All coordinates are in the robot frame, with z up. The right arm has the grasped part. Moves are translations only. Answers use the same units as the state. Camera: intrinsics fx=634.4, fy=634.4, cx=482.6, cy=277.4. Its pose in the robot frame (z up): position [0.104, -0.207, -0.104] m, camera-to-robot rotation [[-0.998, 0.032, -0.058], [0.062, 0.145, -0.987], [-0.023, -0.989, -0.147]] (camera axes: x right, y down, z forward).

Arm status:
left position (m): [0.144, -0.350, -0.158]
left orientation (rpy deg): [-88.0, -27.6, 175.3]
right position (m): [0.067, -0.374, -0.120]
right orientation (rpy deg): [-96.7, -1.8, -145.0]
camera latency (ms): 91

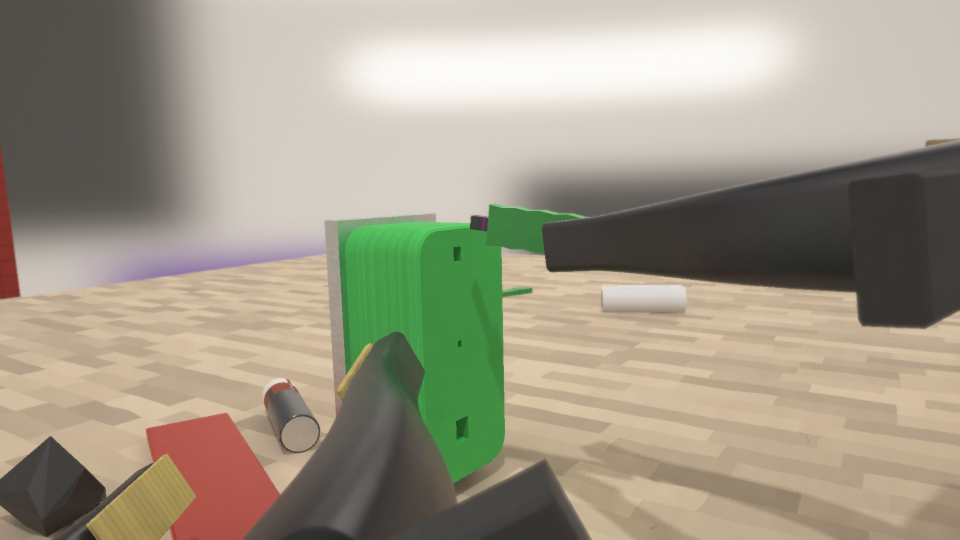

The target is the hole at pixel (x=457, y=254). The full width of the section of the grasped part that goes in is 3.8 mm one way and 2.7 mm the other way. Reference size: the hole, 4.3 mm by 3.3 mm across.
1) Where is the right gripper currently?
[0.067, -0.374, -0.120]
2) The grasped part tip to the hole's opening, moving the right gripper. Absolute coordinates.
[0.071, -0.378, -0.129]
